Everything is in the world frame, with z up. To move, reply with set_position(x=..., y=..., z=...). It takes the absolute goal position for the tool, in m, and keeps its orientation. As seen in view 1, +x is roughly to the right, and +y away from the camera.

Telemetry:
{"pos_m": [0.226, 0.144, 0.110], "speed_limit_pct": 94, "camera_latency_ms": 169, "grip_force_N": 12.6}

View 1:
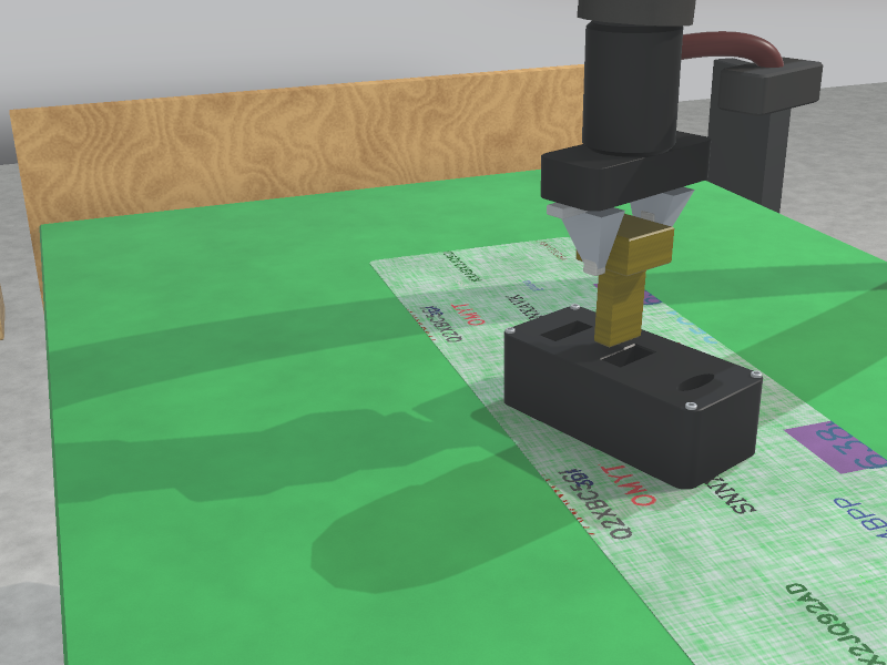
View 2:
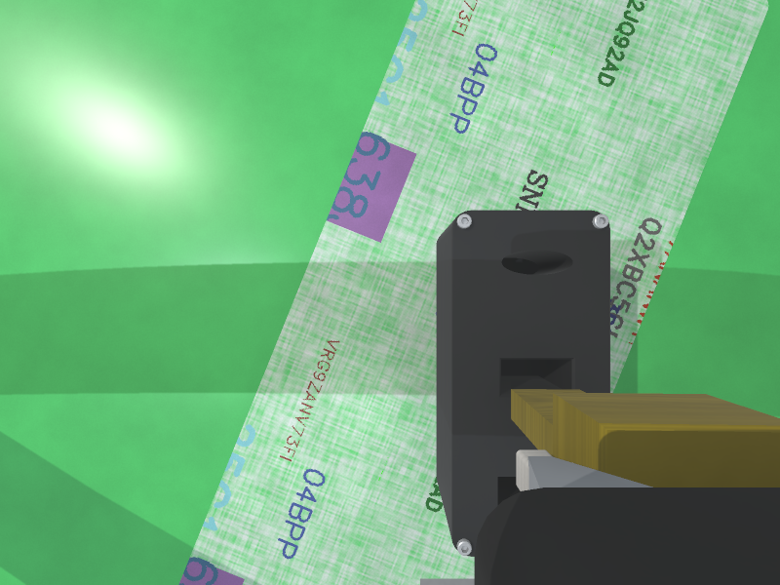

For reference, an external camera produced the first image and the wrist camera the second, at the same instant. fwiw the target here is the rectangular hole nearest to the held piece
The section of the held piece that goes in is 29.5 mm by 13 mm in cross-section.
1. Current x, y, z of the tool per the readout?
[0.226, 0.144, 0.110]
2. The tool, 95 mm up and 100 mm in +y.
set_position(x=0.226, y=0.244, z=0.205)
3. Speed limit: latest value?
94%
